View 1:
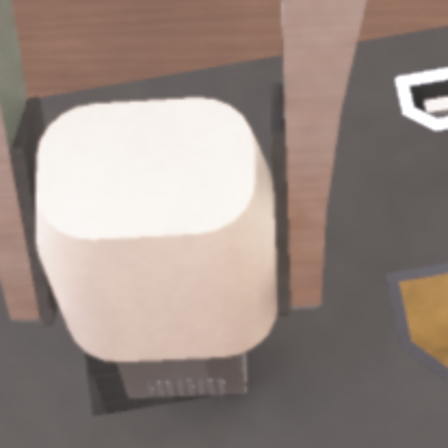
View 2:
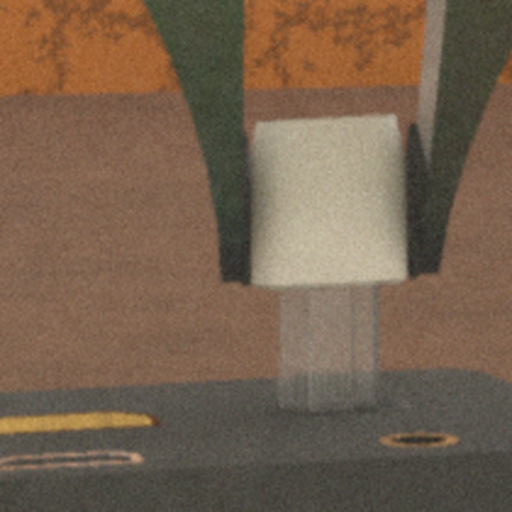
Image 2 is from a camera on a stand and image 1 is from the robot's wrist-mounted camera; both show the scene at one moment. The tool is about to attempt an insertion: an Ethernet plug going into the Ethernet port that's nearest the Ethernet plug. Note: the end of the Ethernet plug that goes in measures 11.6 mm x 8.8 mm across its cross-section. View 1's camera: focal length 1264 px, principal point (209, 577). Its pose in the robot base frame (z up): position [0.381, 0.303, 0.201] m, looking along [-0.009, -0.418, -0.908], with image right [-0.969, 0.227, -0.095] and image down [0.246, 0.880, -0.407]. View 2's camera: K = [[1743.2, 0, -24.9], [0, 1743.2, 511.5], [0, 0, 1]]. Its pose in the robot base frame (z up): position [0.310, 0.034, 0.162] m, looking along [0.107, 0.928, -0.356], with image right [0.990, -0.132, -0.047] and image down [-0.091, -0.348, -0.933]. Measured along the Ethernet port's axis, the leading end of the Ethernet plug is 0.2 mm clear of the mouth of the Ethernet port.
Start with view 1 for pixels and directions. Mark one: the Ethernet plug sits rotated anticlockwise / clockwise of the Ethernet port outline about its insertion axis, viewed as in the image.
clockwise
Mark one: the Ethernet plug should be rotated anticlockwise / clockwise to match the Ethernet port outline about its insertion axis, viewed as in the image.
anticlockwise
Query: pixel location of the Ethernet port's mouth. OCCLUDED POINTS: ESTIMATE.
(147, 375)
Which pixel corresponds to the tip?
(187, 366)
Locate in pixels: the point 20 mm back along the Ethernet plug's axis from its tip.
(166, 266)
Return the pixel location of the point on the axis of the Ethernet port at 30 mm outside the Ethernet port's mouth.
(99, 211)
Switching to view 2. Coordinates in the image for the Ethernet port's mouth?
(361, 405)
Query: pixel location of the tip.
(328, 406)
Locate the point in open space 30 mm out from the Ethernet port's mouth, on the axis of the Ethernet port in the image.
(359, 156)
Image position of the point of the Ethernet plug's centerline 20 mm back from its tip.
(326, 241)
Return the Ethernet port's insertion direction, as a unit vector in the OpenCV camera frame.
[0.05, 0.98, 0.21]
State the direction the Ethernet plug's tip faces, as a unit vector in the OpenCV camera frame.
[0.05, 0.98, 0.20]
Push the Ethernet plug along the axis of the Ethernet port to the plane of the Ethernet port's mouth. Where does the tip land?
(328, 407)
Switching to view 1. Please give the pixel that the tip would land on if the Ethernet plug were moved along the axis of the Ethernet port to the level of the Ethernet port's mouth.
(187, 366)
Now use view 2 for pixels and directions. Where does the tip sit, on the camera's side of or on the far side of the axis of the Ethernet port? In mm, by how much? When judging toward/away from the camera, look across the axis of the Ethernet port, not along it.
1.1 mm to the camera's side
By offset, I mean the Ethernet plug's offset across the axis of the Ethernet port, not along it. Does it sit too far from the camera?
No.
